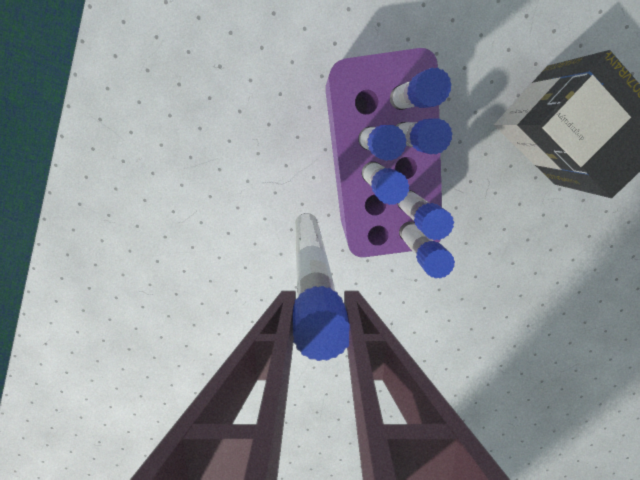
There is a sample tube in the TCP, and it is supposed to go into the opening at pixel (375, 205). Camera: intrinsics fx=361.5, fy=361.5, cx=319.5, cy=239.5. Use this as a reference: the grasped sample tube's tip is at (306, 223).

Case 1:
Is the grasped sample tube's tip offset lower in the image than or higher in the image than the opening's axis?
lower
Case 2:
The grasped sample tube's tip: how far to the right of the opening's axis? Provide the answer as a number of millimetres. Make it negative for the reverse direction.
-36.8
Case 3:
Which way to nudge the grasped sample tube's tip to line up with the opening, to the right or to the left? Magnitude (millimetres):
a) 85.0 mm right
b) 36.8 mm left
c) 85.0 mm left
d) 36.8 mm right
d
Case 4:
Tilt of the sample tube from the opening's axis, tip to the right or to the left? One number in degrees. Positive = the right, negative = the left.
-3
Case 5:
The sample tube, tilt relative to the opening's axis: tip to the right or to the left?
left
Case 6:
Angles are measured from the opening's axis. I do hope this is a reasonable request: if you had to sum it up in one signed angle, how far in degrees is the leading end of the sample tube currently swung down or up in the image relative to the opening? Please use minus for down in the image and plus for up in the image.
+2°
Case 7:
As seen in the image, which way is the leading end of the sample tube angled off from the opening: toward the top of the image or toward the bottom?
top
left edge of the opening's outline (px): (364, 205)
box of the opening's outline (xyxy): [364, 194, 386, 215]
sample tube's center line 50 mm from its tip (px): (312, 267)
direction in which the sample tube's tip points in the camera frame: [-0.08, -0.33, 0.94]
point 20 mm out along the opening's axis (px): (382, 213)
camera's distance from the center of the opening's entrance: 19.9 cm
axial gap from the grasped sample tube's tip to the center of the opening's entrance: 31.5 mm
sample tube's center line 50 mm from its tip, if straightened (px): (303, 263)
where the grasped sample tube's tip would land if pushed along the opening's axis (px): (307, 208)
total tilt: 4°
